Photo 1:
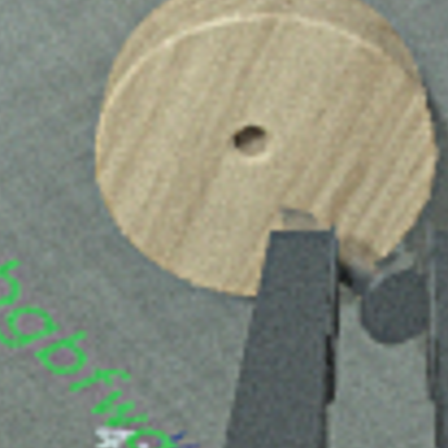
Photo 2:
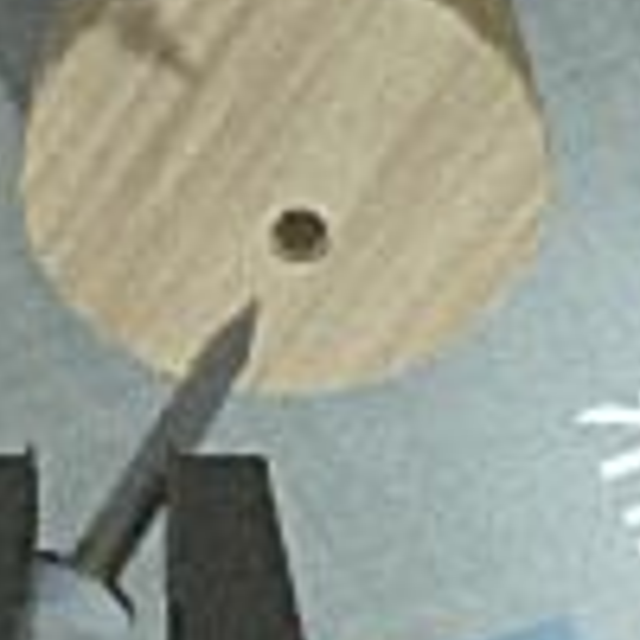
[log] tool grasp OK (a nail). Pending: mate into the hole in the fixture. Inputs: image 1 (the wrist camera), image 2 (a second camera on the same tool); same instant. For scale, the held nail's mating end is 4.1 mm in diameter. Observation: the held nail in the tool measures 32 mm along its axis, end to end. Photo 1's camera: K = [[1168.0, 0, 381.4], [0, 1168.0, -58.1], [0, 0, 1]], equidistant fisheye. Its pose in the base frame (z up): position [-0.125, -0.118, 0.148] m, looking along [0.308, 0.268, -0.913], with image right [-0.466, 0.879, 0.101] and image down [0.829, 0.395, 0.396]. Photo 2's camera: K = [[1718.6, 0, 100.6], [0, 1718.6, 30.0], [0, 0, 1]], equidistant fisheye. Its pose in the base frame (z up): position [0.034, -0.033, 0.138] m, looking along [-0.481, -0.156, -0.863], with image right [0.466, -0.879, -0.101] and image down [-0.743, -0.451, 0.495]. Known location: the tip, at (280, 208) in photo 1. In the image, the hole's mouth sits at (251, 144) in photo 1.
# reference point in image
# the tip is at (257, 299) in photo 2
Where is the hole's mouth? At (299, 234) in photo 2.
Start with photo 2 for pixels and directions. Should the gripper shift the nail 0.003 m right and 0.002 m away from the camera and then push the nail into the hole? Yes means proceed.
No. Swing the nail's rear end 23.0 deg right and 12.4 deg towards the camera, pivoting on its tip. Then make that move, and slide it straight in.
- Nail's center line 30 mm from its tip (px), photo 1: (392, 302)
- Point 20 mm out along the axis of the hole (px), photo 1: (253, 233)
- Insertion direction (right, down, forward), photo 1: [-0.10, -0.40, 0.91]
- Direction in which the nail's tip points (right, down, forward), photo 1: [-0.47, -0.15, 0.87]
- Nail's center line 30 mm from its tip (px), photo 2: (85, 582)
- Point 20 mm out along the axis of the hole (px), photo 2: (297, 381)
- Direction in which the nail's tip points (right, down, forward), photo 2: [0.47, -0.61, 0.64]
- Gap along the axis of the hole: 0.012 m
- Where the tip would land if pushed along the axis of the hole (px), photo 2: (261, 214)
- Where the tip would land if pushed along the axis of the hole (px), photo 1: (278, 156)
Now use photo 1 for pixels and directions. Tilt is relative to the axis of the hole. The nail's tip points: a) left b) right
a
